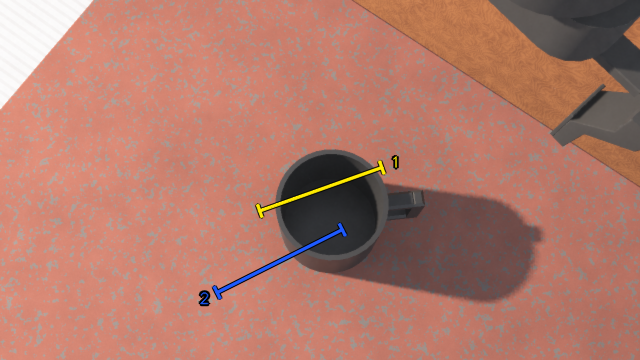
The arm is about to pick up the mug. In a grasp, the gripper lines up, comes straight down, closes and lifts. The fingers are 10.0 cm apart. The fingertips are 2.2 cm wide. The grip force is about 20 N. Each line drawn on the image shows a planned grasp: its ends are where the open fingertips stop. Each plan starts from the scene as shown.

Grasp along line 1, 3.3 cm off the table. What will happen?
It's held firmly, and lifts cleanly.

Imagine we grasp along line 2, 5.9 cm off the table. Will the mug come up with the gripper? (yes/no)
yes
